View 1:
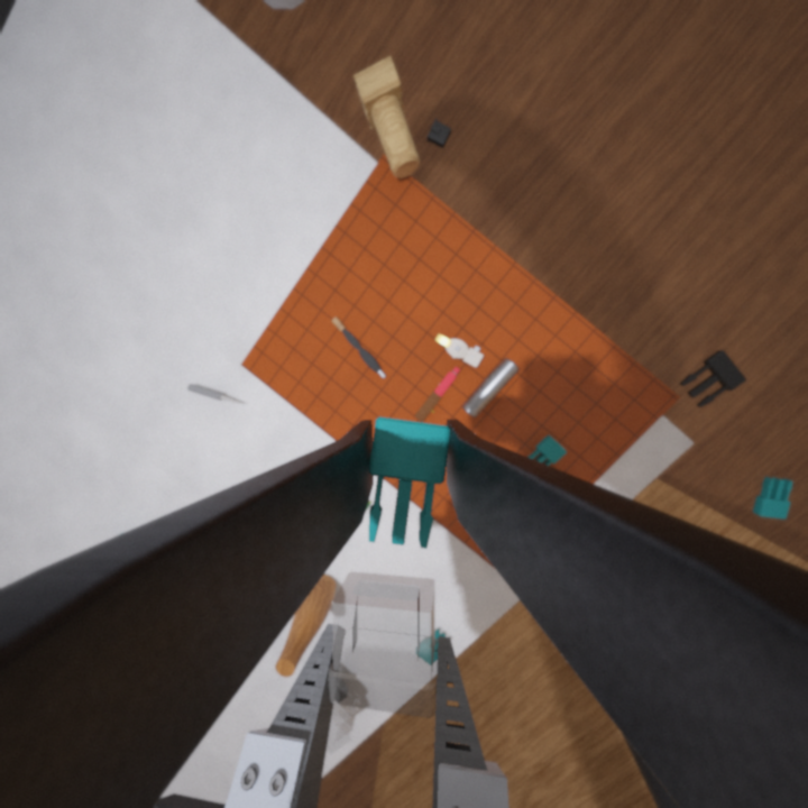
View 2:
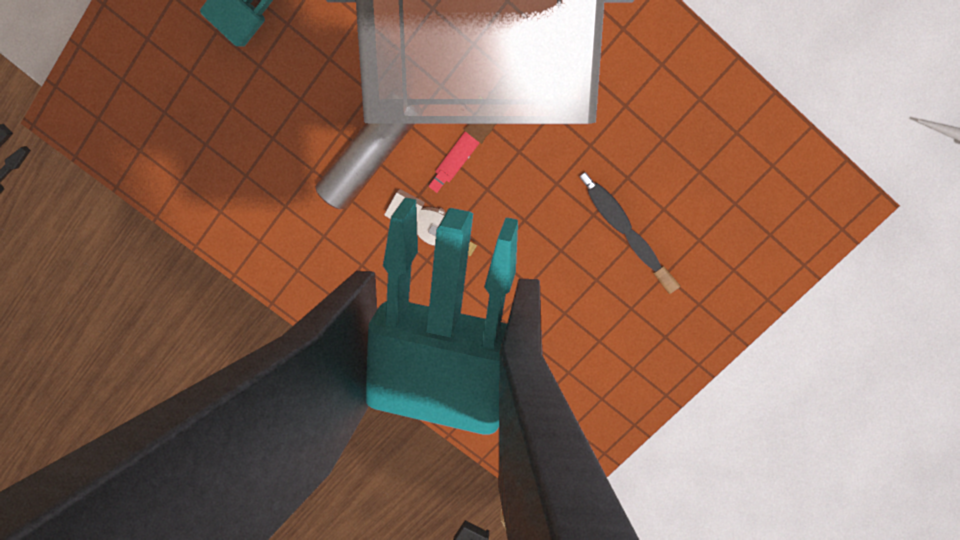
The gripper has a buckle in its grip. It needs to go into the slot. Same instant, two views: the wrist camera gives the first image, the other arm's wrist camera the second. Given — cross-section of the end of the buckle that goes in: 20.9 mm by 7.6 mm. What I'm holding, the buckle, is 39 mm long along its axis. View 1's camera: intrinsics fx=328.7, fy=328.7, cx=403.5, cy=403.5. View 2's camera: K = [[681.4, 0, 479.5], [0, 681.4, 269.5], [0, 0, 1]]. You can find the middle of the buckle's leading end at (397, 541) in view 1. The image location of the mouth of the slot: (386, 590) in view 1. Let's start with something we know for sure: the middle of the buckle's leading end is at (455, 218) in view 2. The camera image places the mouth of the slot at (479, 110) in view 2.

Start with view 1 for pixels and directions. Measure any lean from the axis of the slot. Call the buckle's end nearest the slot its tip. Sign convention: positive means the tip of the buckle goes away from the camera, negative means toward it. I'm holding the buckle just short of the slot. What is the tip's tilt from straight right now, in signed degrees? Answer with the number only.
-6
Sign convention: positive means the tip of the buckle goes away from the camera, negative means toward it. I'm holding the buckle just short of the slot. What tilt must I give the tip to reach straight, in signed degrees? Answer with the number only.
6
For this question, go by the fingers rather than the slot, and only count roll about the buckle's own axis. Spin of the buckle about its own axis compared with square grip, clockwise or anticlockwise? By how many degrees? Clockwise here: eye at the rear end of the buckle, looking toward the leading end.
anticlockwise, 4 deg
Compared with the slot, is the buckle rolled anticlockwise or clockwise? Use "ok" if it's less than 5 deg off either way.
anticlockwise
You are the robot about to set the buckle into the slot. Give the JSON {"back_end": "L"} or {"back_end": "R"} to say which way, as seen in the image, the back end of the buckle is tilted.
{"back_end": "R"}
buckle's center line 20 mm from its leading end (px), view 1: (405, 479)
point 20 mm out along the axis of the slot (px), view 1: (386, 530)
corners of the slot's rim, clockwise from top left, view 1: (358, 580), (420, 585), (417, 601), (350, 594)
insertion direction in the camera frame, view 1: [0.00, 1.00, 0.04]
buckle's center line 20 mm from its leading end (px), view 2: (444, 321)
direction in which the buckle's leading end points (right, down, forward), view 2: [0.12, -0.84, -0.52]
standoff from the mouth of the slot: 16.7 mm
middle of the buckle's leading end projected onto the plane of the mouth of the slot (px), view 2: (453, 110)
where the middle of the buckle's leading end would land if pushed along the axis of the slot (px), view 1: (397, 590)
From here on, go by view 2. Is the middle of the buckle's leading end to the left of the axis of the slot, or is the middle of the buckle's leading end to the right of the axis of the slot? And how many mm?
left, 3.8 mm
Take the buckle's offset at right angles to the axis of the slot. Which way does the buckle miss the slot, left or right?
left
